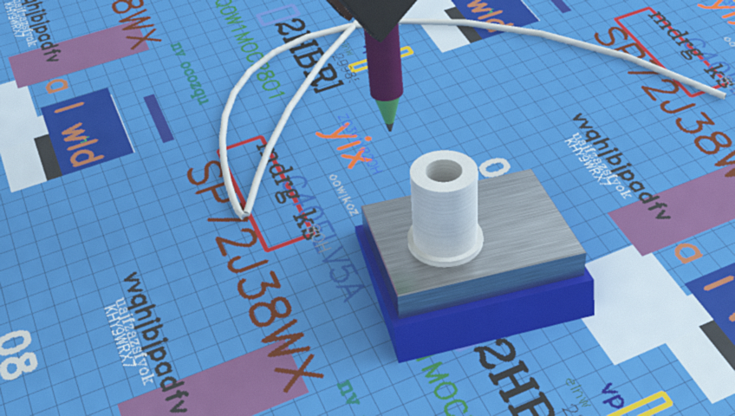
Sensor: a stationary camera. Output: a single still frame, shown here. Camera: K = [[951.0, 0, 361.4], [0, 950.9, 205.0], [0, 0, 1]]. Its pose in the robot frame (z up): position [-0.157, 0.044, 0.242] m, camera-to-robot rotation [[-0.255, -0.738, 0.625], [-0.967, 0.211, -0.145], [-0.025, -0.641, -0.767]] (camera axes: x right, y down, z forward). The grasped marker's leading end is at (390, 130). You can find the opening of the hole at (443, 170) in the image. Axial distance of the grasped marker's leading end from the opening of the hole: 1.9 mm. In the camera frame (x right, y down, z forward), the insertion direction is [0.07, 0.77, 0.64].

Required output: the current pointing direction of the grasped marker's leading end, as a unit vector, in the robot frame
[-0.20, -0.01, -0.98]
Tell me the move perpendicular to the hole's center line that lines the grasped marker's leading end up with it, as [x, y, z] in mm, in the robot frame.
[-25.1, -11.3, 4.7]
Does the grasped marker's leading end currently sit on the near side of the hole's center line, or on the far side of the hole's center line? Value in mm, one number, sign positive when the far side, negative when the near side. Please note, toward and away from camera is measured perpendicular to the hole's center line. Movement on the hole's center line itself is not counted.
21.6
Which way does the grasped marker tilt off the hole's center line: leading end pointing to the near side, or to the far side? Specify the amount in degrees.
Near side, 1°
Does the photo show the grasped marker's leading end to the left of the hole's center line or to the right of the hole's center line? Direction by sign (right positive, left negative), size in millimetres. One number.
-17.7
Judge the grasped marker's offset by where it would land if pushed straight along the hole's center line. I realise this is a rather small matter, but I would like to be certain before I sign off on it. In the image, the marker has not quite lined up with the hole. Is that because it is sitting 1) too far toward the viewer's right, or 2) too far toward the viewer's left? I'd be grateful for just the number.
2
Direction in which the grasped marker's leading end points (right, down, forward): [0.09, 0.77, 0.63]
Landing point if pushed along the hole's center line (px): (390, 135)
